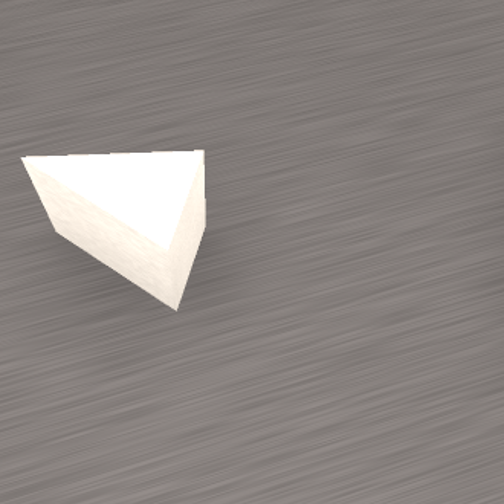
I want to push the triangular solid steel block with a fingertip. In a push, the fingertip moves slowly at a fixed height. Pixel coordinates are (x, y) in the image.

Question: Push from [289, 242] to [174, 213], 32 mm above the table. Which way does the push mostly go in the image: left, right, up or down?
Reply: left

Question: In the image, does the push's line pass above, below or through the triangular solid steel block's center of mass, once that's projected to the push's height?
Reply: Through it

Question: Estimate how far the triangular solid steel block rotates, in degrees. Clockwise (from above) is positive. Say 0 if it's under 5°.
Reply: 0
